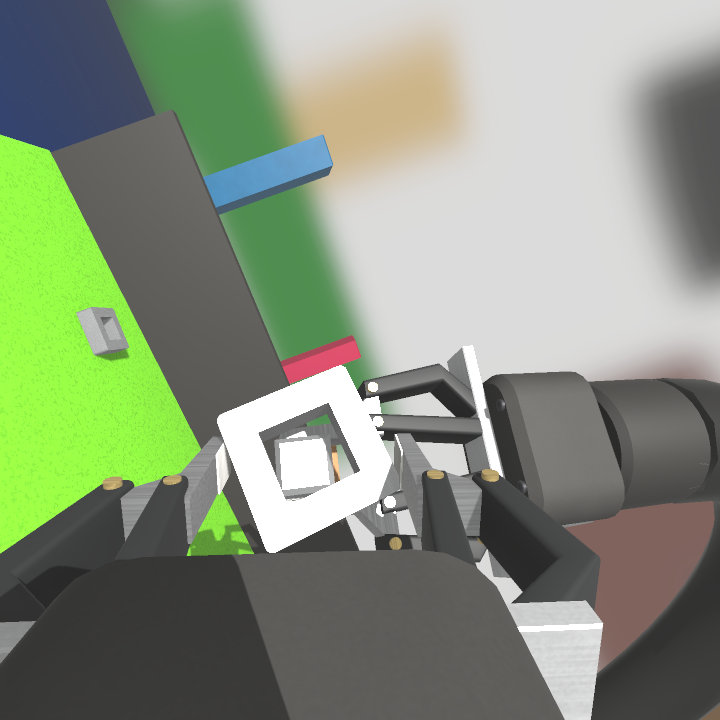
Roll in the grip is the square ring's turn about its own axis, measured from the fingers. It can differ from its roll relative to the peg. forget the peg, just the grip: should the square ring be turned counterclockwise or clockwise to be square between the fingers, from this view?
clockwise
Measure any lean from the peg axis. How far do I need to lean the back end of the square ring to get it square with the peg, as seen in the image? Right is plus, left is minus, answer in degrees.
-2°
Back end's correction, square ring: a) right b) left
b
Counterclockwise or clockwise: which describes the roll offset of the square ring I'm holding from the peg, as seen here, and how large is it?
Counterclockwise, 19°.
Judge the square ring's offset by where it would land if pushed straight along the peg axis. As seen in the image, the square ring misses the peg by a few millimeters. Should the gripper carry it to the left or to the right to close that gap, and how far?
To the left, 1.9 mm
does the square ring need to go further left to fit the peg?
yes
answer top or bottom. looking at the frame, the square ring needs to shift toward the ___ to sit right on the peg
bottom
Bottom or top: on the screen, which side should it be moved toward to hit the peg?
bottom
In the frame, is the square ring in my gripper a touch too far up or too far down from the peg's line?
up
